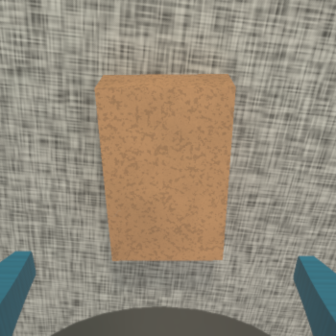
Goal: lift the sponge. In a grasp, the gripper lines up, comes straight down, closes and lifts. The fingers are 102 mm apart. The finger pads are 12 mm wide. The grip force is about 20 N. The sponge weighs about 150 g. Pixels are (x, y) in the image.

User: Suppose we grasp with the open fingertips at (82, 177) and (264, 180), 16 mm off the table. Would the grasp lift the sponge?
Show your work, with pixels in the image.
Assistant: Way in: clear.
The fingers overlap it by 13 mm from their tips.
Width at the pads: 65 mm
Once gripped, the pads press on it head-on.
Weight: about 150 g
Center of mass: (166, 173), 3 mm horizontally from the middle of where it's gripped
The pads can hold that.
Answer: Yes
